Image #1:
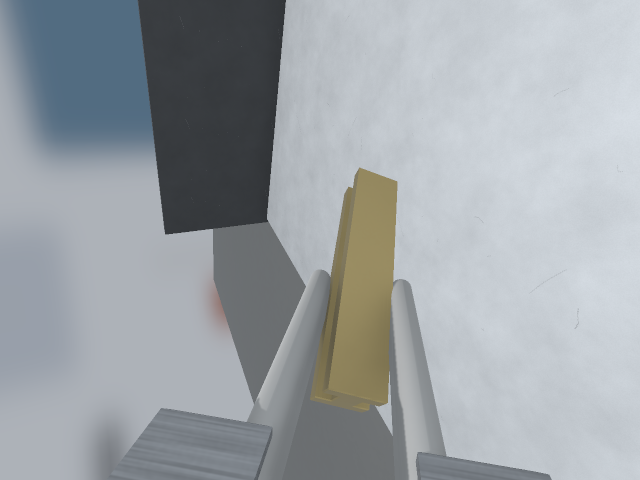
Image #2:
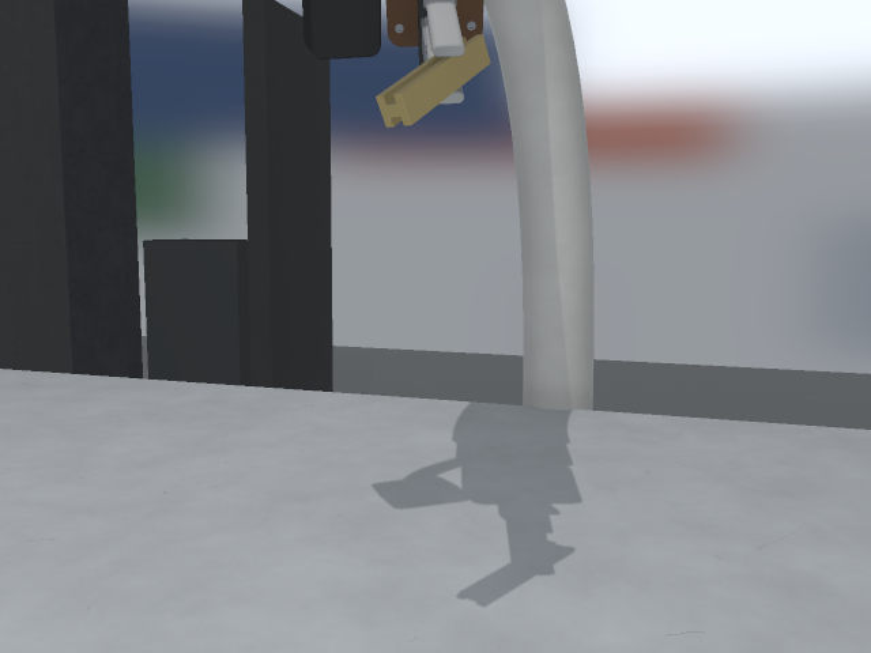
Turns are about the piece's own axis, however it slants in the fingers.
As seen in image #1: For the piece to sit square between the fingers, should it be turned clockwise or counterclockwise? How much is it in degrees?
Counterclockwise, 20°
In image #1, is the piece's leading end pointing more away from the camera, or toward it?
Away
